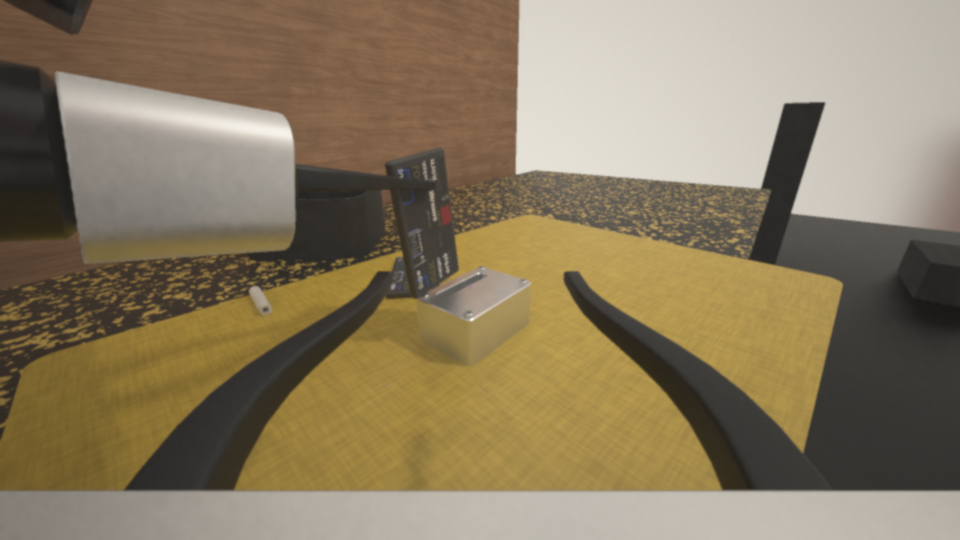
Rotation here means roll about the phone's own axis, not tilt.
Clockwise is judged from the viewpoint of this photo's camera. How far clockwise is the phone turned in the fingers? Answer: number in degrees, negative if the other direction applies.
-7
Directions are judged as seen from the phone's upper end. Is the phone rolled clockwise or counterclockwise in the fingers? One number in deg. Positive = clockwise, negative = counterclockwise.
-7
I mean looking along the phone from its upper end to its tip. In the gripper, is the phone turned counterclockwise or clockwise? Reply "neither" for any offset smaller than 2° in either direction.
Counterclockwise
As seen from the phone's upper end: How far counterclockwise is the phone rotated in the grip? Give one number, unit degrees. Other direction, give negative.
7
